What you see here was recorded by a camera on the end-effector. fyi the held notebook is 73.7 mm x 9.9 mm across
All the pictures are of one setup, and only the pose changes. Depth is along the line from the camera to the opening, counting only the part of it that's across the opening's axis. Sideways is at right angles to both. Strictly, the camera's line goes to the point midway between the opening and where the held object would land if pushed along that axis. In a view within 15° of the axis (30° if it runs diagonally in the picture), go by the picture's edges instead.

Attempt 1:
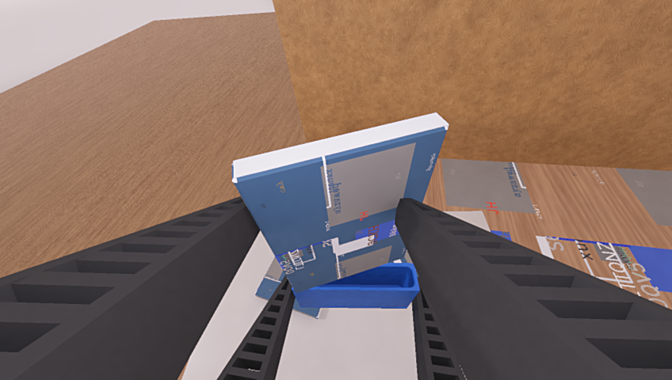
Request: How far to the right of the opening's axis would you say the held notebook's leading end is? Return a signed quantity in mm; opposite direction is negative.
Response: -4
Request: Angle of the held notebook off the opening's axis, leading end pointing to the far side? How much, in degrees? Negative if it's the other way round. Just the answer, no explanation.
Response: 0
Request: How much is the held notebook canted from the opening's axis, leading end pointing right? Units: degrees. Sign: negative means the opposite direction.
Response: 2
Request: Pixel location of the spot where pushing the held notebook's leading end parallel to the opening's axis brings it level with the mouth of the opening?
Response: (349,272)
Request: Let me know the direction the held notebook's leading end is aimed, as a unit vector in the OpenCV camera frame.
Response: [0.06, 0.65, 0.75]

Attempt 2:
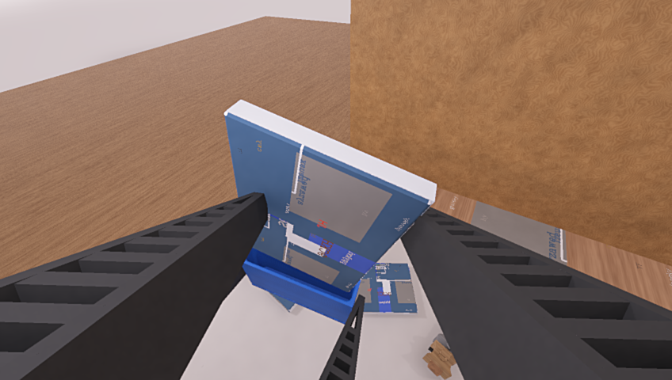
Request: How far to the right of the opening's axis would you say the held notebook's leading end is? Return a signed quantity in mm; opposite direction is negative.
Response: 1
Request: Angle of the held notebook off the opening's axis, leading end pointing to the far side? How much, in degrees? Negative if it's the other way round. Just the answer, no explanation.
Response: 8
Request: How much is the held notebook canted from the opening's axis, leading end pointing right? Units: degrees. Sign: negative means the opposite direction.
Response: -9
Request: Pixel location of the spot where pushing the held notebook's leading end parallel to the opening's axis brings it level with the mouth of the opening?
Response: (300,267)
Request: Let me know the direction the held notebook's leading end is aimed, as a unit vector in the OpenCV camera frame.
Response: [-0.22, 0.60, 0.77]

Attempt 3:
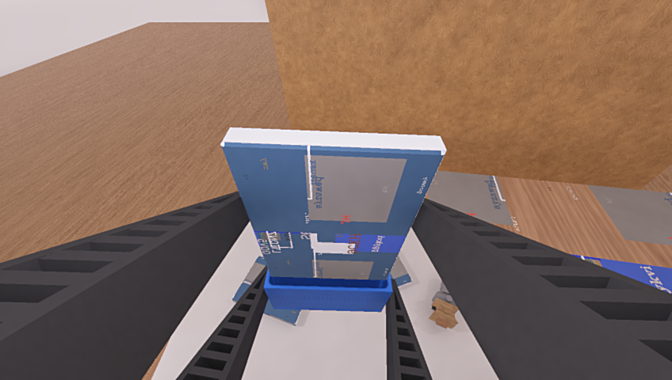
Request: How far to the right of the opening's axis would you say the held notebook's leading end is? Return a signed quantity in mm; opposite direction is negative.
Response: 0
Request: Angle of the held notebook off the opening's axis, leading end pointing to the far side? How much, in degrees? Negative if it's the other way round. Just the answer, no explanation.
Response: 0
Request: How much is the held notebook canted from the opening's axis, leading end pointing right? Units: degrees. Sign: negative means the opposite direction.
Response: 0
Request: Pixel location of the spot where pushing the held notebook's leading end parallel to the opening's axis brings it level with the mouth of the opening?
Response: (328,275)
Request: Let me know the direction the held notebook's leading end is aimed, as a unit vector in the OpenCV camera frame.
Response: [-0.04, 0.68, 0.73]

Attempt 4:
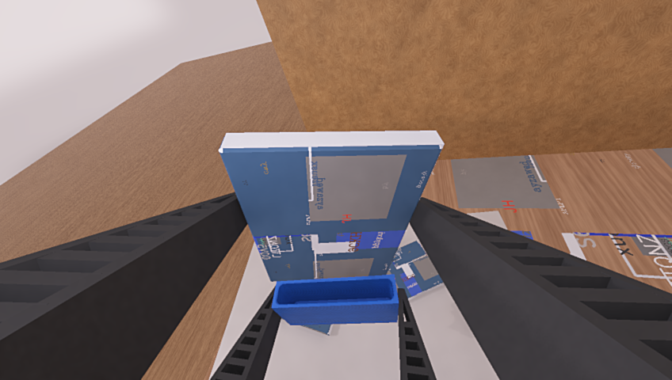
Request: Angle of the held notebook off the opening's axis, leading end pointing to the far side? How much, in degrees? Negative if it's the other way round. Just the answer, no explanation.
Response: 5
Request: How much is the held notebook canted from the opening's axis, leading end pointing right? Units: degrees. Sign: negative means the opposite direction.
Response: -10
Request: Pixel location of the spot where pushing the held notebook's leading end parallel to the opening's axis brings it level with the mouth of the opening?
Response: (332,280)
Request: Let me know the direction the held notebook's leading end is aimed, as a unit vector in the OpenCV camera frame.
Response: [-0.04, 0.68, 0.73]

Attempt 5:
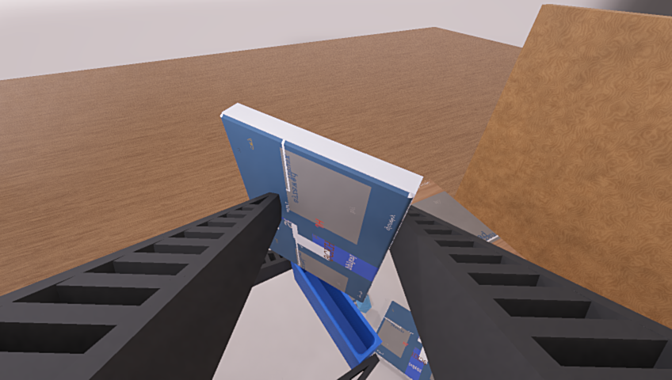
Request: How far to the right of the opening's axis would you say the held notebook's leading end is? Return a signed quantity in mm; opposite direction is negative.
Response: -11
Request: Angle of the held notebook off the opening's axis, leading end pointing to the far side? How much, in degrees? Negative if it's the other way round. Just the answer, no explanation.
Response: 3
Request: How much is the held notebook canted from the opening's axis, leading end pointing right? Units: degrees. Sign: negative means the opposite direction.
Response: -1
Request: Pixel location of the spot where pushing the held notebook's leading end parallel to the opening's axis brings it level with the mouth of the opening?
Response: (315,279)
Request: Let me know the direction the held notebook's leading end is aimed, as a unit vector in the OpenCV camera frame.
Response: [-0.06, 0.65, 0.76]

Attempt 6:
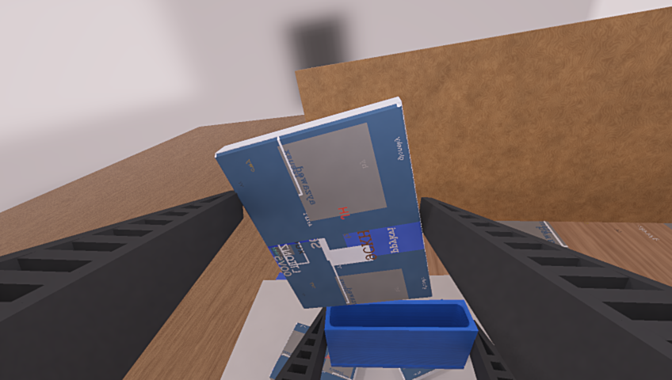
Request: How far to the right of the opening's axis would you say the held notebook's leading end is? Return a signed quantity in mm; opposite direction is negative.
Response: -18
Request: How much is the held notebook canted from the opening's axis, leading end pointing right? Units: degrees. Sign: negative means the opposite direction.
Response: 12
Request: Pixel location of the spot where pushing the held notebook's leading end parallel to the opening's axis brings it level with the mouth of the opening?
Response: (364,308)
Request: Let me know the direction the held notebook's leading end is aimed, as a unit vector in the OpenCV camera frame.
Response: [0.29, 0.83, 0.47]

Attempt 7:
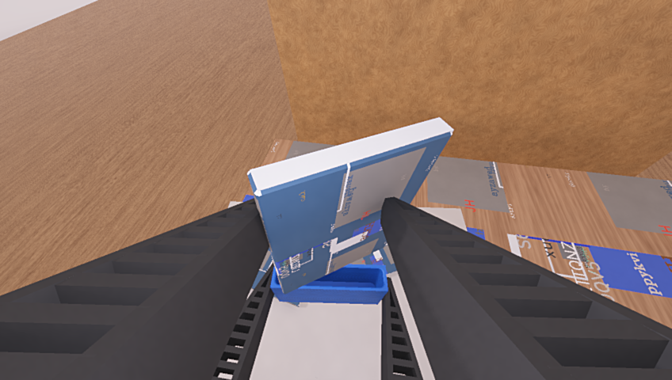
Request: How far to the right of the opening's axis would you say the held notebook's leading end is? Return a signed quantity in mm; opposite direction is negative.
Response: 3
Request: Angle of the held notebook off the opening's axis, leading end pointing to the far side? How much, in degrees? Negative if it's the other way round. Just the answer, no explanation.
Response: -1
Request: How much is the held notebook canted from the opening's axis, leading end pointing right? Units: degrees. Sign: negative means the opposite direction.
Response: -3
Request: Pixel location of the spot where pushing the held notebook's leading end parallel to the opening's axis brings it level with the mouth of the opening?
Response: (334,272)
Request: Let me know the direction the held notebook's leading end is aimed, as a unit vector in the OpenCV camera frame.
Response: [-0.09, 0.61, 0.79]

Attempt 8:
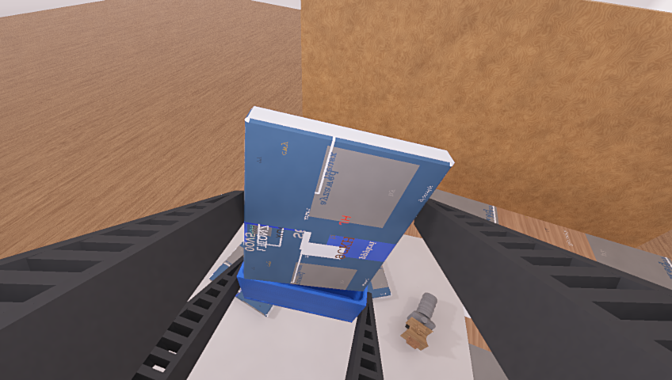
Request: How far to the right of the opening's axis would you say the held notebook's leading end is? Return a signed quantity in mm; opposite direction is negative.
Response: 1
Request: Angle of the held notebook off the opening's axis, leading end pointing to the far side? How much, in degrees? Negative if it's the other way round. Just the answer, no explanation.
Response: -7
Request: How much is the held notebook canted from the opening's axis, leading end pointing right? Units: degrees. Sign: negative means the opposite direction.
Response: -4
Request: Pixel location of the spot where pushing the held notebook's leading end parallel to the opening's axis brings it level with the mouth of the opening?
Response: (305,282)
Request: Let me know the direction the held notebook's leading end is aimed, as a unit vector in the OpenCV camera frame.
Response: [-0.25, 0.72, 0.64]
